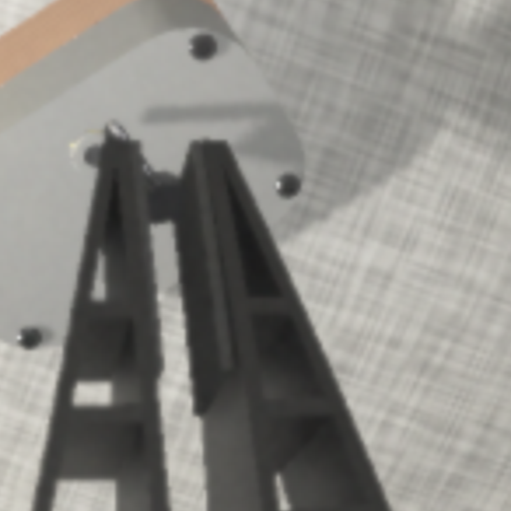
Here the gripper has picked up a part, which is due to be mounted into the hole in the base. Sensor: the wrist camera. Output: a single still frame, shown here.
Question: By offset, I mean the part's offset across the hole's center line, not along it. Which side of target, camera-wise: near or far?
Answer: Near.

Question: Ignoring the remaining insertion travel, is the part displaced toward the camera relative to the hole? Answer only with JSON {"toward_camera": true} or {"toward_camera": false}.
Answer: {"toward_camera": true}

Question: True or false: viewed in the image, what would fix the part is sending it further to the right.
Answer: False

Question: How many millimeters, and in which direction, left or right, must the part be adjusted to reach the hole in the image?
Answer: 3.3 mm, left

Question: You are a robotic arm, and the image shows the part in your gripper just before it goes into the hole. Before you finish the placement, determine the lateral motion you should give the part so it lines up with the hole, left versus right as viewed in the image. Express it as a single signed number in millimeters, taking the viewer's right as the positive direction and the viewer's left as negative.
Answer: -3.3 mm

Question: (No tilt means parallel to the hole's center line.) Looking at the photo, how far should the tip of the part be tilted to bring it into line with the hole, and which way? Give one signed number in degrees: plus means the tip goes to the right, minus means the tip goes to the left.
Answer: 12°

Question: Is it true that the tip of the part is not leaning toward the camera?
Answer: No

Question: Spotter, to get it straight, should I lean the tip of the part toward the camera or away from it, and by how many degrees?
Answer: Away from the camera, 12°

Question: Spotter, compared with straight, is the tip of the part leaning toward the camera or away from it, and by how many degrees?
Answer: Toward the camera, 12°
